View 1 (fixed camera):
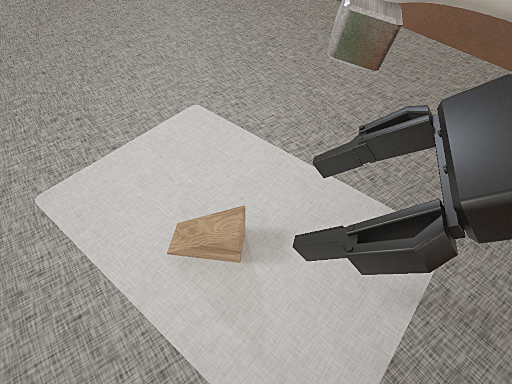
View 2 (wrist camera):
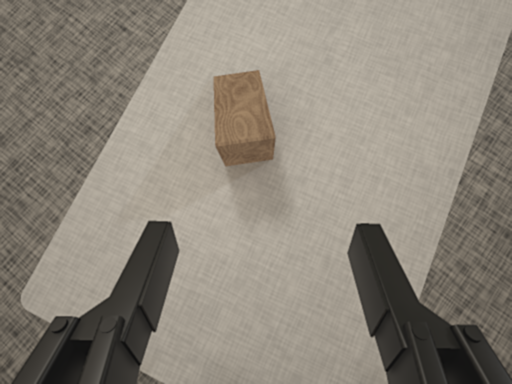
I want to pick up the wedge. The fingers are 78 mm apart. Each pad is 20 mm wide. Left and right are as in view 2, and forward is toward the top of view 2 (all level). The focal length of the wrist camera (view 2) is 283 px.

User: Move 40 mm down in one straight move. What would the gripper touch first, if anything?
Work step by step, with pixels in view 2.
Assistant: Path of the gripper's tip: (262, 237) to (262, 238)
Height above the table: 77 mm to 37 mm
Nothing is in the way.
Answer: Nothing

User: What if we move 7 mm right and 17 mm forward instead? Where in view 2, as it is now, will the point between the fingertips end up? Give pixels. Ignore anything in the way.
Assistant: (277, 199)

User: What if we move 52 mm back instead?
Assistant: (263, 364)

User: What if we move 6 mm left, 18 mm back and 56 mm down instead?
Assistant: (253, 268)

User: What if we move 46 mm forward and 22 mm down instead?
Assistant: (262, 154)
